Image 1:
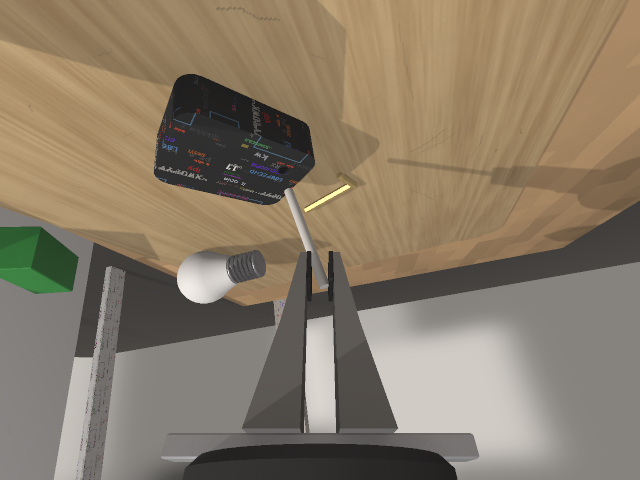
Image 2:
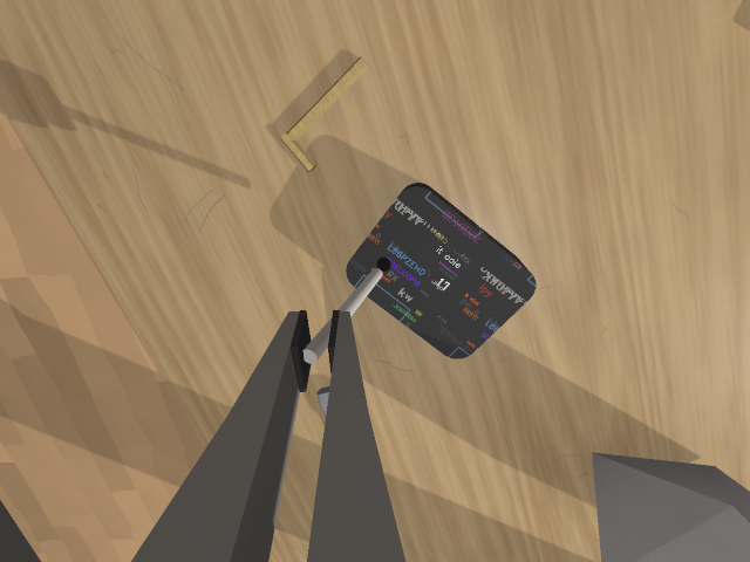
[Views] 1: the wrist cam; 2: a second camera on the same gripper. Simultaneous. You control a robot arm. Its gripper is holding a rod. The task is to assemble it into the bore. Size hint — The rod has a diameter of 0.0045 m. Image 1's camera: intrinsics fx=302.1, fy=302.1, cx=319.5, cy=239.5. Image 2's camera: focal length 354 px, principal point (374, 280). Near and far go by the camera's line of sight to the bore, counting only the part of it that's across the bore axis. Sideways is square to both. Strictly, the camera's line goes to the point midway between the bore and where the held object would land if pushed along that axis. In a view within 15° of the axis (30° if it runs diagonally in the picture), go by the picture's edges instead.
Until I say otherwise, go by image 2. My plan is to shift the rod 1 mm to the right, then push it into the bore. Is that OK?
Not yet. Swing the rod's back end 8 degrees to the right and 10 degrees nearer to the camera, pivoting on its tip. Then make that move, and guide it straight in.
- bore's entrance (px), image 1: (284, 170)
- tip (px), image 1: (288, 191)
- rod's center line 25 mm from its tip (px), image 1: (303, 230)
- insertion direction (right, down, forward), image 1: [-0.14, -0.91, 0.40]
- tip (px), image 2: (377, 273)
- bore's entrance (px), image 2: (383, 264)
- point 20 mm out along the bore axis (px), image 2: (376, 280)
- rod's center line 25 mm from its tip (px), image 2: (352, 303)
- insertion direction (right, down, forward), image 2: [0.14, -0.33, 0.93]
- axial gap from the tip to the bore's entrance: 13 mm
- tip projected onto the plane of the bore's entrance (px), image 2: (381, 264)
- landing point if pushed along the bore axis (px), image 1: (286, 170)
